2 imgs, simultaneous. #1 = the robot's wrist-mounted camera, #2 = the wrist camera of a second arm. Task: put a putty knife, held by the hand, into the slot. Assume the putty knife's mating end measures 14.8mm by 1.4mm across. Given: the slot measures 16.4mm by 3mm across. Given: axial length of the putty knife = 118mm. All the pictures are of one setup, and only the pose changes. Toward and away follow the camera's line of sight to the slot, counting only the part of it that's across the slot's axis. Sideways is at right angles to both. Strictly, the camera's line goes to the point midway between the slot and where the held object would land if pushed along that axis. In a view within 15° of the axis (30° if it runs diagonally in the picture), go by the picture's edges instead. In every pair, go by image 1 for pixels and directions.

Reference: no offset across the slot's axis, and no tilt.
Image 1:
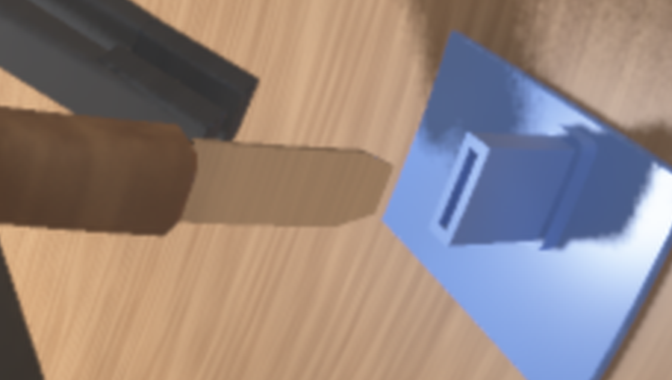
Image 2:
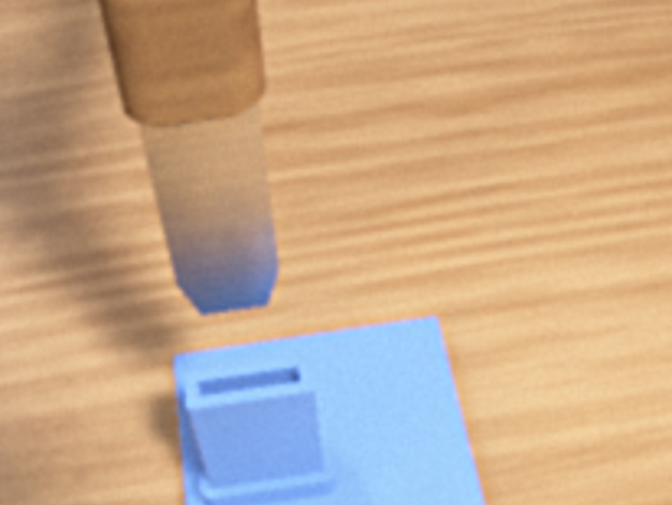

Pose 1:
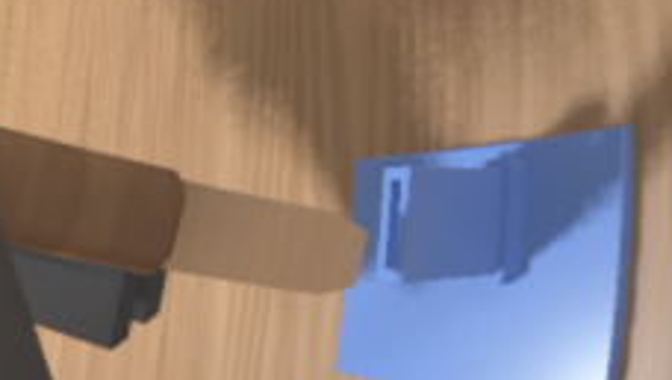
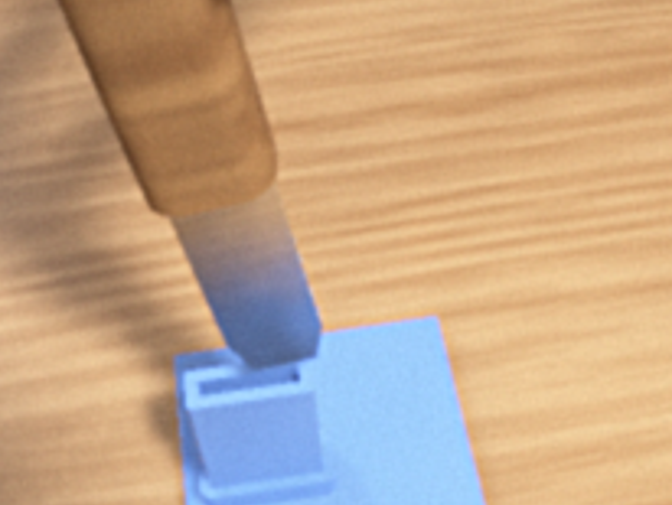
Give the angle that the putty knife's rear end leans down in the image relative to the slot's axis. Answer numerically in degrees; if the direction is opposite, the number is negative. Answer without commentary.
-8
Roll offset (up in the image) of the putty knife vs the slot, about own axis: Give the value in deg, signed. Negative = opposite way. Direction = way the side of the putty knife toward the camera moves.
-2
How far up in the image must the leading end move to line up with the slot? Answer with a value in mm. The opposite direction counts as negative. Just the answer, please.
6.2
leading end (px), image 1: (361, 259)
